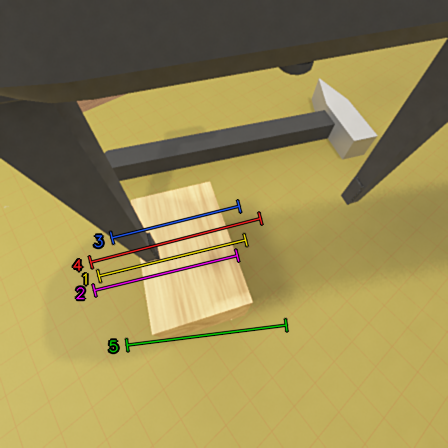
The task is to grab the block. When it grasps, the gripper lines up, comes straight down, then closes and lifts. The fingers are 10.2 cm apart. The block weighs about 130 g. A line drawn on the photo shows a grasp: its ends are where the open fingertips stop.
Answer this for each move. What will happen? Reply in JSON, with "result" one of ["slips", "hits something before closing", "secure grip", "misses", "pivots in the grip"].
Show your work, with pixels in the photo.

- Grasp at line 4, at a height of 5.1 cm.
Open fingertips: (90, 262) and (260, 218)
Way in: clear.
Between the pads: nothing. They close 0.6 cm short of it.
Answer: {"result": "misses"}
